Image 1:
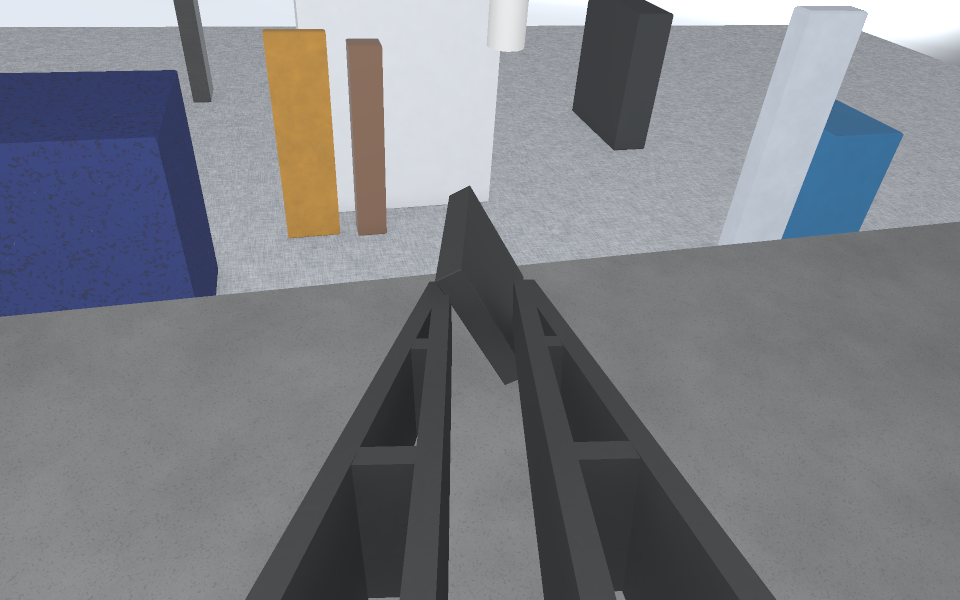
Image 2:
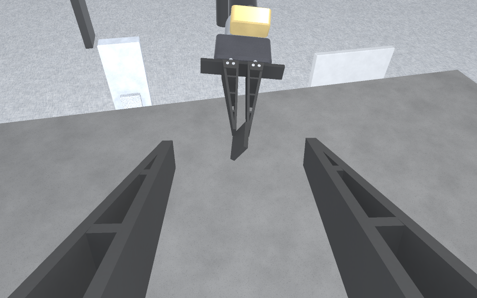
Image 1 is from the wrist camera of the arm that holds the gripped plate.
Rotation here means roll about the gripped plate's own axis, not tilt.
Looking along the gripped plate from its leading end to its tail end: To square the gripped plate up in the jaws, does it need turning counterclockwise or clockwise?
Counterclockwise
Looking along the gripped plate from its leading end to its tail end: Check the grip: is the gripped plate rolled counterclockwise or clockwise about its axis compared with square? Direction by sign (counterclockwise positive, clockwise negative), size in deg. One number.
-28
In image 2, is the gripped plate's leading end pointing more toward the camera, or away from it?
Toward
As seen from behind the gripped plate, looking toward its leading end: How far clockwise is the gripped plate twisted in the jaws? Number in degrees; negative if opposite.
-28
